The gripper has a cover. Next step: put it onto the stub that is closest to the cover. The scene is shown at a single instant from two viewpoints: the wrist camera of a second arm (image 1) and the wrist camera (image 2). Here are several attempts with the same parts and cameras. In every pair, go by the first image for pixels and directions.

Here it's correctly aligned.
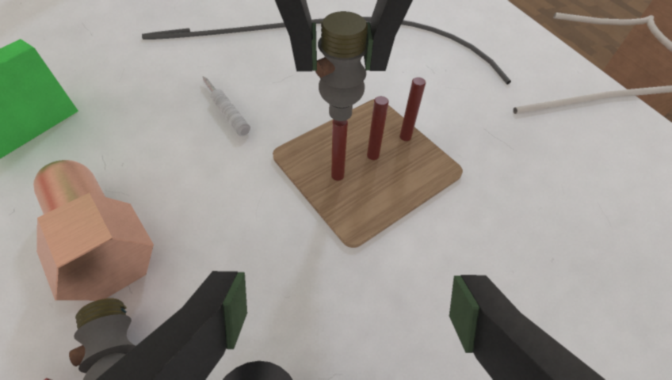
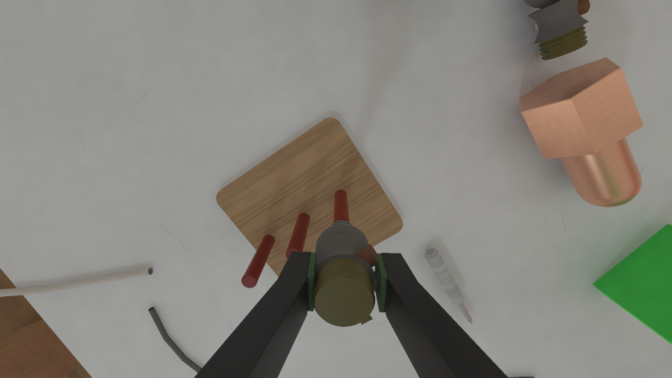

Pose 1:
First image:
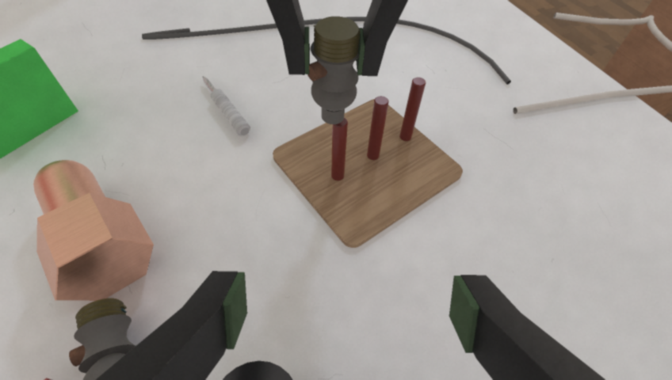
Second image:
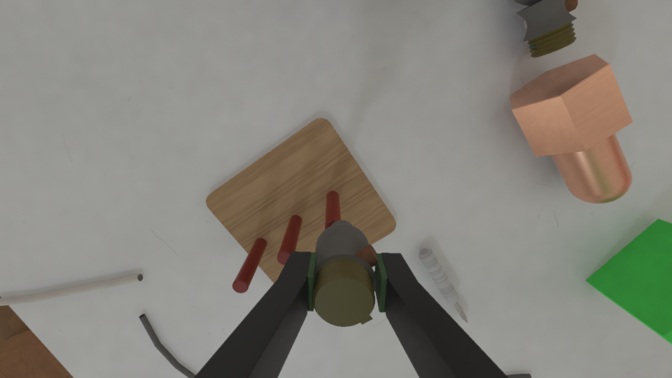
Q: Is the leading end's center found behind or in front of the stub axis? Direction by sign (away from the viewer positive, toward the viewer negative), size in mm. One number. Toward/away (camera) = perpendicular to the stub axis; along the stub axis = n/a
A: -0.4

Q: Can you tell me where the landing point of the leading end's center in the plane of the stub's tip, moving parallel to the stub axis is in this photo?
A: (332, 121)

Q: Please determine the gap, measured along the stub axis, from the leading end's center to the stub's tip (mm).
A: 3.8
